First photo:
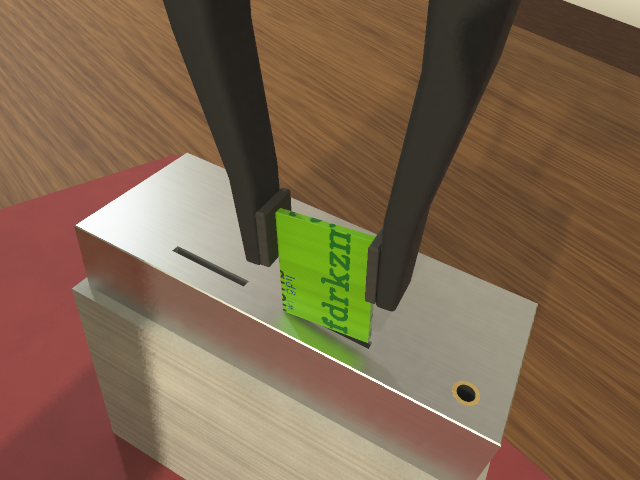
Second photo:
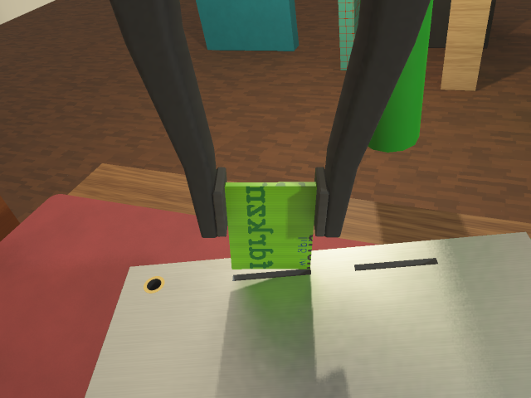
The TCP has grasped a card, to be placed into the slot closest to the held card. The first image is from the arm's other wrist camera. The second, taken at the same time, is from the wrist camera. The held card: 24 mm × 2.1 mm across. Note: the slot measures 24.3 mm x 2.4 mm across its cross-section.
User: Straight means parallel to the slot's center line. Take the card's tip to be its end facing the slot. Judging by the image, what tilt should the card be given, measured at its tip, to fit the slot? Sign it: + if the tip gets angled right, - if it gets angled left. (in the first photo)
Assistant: -8°
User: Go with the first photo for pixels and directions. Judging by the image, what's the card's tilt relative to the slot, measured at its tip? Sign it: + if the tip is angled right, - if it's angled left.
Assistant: 8°
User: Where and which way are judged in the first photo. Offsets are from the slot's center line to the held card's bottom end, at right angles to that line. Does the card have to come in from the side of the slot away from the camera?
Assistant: No
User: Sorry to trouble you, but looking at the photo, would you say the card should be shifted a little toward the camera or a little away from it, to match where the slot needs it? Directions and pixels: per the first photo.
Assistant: away
